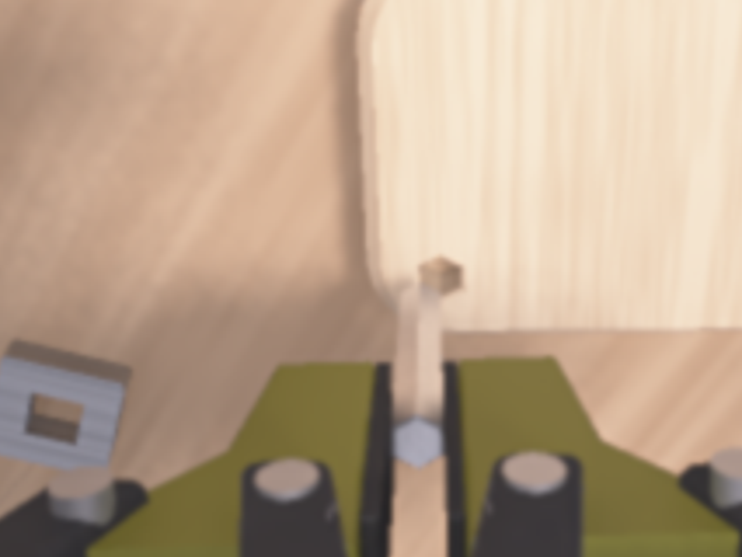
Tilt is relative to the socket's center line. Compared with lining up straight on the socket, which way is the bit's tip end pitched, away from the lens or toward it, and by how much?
Away from the lens, 13°
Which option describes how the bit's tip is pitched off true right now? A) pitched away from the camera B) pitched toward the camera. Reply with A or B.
A
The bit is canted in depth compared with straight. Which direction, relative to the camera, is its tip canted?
Away from the camera
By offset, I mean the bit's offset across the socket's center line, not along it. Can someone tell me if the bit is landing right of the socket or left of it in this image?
It's landing left of it.
